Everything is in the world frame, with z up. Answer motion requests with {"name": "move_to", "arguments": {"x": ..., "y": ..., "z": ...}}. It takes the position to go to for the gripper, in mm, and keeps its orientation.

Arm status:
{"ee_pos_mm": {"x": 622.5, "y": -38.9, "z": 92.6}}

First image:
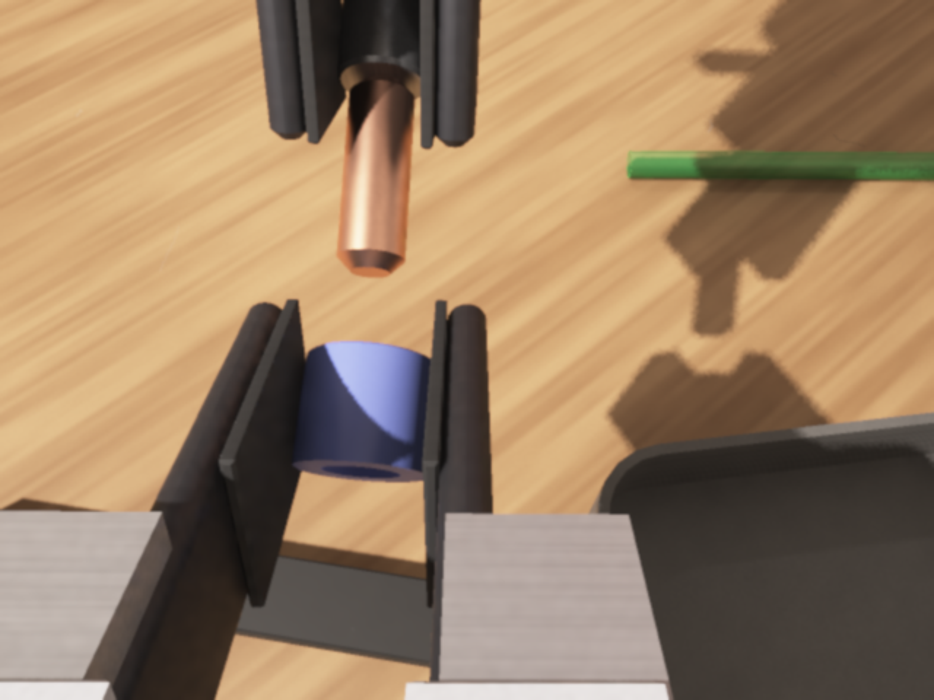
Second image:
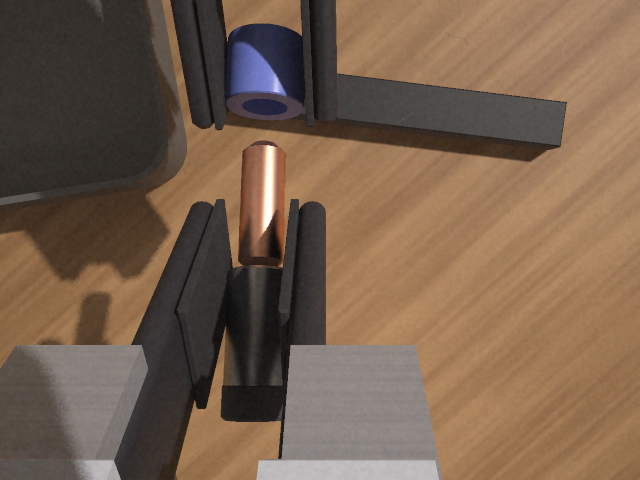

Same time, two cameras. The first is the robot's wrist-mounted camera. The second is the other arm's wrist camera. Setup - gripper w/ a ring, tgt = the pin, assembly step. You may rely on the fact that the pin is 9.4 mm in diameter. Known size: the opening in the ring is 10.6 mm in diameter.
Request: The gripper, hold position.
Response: {"name": "move_to", "arguments": {"x": 622.5, "y": -38.9, "z": 92.6}}
